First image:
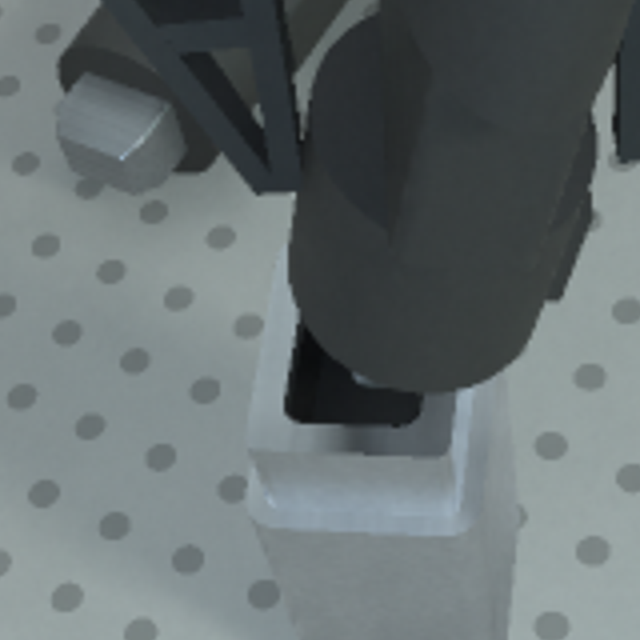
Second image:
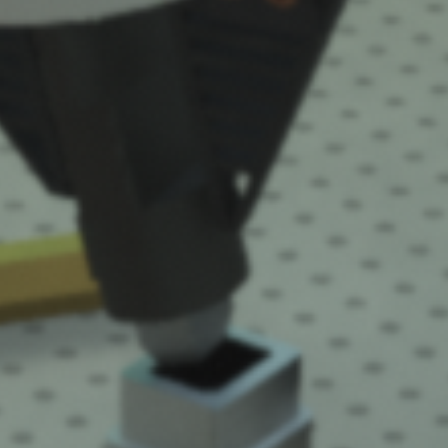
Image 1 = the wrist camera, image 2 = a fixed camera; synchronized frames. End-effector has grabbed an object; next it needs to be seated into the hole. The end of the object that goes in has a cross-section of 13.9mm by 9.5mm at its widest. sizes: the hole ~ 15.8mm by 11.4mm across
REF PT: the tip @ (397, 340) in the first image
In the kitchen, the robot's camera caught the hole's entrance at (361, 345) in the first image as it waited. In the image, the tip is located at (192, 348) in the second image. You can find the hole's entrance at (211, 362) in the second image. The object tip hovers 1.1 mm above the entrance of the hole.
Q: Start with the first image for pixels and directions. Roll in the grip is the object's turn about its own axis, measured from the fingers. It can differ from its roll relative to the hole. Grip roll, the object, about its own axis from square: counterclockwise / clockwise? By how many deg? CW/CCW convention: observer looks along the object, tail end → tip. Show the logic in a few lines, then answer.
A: Across its tip, its midline runs from (358, 338) to (436, 342)
Square in the fingers, that would run from (358, 338) to (436, 342)
So it's rolled about 0°
=> 0°
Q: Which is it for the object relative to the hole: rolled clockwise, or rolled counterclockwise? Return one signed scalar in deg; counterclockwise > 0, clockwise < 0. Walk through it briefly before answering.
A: Across its tip, its midline runs from (358, 338) to (436, 342)
Matched to the hole, that would run from (359, 333) to (436, 347)
So it's rolled about 9° counterclockwise
=> 9
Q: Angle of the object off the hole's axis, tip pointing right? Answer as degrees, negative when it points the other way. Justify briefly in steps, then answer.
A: Tip at (397, 340)
30 mm back along its center line: (461, 96)
If it were straight, that would be at (352, 102)
The difference has a component of 107.9 px right
At about 13.75 px/mm, that's 107.9 / 13.75 = 7.8 mm
Its tail end leans asin(7.8 / 30) = 15° that way, so its tip points left
=> -15
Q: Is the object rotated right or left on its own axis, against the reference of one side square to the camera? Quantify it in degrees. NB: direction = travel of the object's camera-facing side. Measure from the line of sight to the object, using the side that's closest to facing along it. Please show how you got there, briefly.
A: Across its tip, its midline runs from (358, 338) to (436, 342)
Square to the camera, that would run from (359, 330) to (436, 350)
So it's rolled about 14° right
=> 14° right
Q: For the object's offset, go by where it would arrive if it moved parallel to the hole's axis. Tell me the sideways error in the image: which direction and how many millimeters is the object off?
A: Right, 3.3 mm
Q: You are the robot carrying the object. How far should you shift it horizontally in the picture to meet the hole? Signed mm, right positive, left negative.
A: -3.3 mm
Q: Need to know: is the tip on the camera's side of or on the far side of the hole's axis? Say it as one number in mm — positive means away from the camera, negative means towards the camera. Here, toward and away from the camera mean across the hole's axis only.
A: -1.1
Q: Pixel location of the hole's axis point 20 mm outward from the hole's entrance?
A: (328, 200)
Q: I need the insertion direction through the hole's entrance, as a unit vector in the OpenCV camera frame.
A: [0.13, 0.44, 0.89]
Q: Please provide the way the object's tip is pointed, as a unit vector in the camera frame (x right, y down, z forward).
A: [-0.13, 0.46, 0.88]
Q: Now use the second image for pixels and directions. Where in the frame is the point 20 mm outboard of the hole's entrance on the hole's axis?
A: (213, 240)
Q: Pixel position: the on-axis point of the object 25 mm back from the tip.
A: (153, 192)
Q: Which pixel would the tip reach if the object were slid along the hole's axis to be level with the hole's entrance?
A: (192, 355)
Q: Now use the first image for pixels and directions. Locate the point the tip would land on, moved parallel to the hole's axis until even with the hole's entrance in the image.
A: (399, 347)
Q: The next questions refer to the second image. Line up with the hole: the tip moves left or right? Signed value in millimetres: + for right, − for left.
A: 2.8
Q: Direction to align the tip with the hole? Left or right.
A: right
